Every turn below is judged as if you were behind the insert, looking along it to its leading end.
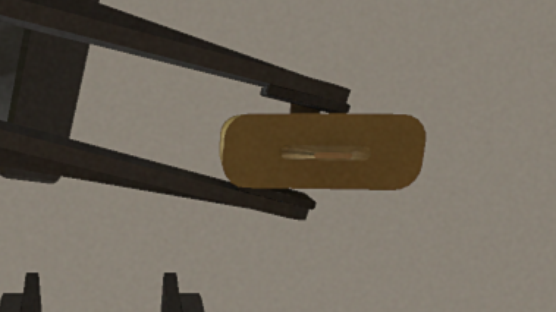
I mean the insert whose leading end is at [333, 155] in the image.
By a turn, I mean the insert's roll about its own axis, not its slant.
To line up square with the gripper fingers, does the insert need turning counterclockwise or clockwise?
Counterclockwise
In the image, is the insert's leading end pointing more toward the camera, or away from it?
Toward
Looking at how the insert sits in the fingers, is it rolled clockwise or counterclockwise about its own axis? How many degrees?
14° clockwise
